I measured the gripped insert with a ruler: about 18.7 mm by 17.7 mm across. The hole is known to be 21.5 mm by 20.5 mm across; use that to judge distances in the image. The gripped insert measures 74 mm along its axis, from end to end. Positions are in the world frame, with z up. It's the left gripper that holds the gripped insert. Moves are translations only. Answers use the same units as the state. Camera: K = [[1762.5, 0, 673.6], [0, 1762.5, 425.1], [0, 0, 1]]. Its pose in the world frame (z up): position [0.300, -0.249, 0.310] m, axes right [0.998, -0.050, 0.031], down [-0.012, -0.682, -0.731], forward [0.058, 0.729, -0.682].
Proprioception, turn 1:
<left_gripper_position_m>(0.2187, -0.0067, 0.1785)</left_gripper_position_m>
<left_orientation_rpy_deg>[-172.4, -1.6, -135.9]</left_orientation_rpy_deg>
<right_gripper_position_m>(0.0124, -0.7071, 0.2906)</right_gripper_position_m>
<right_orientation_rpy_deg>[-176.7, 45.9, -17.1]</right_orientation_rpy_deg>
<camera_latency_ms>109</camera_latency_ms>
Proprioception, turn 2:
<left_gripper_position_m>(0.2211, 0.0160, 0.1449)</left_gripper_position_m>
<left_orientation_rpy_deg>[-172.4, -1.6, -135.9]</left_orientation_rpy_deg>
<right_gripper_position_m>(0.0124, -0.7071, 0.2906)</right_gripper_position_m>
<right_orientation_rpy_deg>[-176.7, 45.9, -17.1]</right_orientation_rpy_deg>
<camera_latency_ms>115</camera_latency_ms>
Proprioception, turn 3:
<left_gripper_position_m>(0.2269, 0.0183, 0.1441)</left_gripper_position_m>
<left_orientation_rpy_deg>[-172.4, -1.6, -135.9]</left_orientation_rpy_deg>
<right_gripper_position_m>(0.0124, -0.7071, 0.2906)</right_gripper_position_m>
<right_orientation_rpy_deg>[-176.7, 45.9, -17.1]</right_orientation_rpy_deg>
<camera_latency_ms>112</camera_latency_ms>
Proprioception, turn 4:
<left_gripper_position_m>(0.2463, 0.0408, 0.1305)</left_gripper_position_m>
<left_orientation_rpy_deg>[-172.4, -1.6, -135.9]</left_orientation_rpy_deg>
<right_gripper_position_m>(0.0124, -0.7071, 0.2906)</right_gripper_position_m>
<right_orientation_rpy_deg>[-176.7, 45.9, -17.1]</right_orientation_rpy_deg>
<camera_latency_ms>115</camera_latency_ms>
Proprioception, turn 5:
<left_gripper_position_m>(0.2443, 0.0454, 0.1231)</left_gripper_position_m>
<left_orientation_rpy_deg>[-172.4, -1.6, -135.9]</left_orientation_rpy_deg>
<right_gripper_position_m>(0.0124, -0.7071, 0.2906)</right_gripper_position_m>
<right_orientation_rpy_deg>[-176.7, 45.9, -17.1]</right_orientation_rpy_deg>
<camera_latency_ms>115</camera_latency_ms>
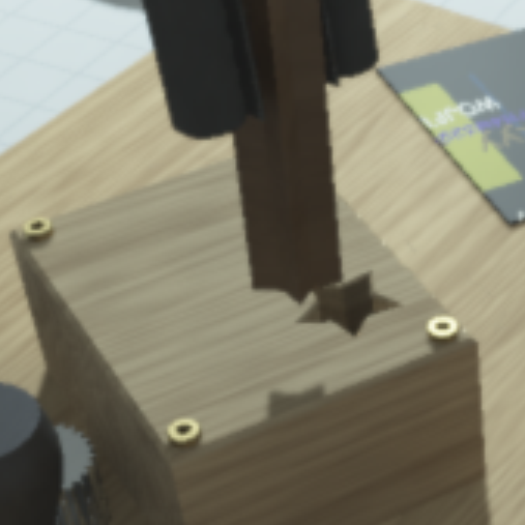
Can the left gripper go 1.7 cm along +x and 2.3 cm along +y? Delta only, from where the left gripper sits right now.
(0.0170, 0.0230, 0.0000)
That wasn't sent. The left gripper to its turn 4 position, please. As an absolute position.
(0.2463, 0.0408, 0.1305)
